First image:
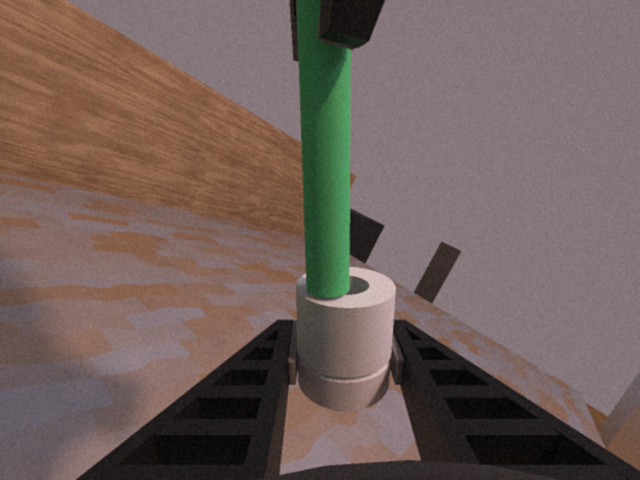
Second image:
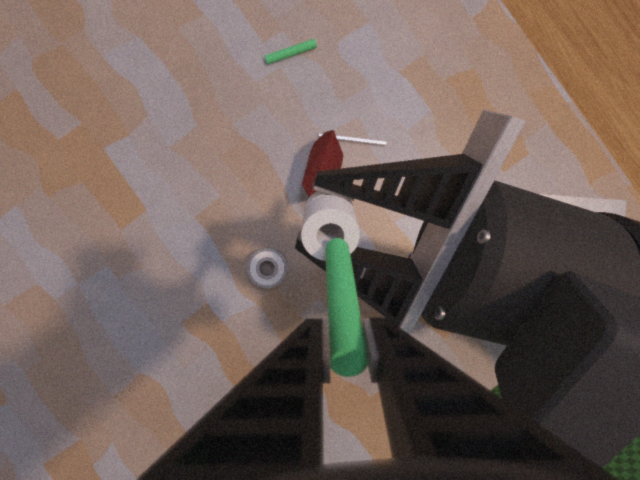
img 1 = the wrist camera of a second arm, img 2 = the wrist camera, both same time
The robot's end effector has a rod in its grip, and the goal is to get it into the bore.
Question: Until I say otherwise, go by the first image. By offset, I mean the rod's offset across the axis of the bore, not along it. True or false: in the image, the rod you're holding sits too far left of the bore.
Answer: True

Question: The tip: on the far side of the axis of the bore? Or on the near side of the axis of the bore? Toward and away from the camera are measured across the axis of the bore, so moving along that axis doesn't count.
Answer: near side

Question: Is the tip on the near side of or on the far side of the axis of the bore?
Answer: near side
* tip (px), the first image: [327, 287]
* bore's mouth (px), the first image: [345, 284]
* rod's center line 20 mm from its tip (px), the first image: [326, 187]
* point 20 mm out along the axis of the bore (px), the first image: [347, 188]
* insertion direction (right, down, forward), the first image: [0.00, 0.96, 0.28]
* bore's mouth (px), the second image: [330, 236]
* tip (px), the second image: [337, 248]
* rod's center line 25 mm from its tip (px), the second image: [341, 289]
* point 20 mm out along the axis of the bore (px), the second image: [332, 264]
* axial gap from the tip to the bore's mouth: 0.9 mm
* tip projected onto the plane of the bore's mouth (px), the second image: [337, 247]
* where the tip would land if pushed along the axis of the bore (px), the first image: [327, 291]

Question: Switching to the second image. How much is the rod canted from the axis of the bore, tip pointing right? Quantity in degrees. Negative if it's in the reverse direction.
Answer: 0

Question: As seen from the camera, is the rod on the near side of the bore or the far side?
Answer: far

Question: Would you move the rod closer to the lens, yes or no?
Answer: Yes
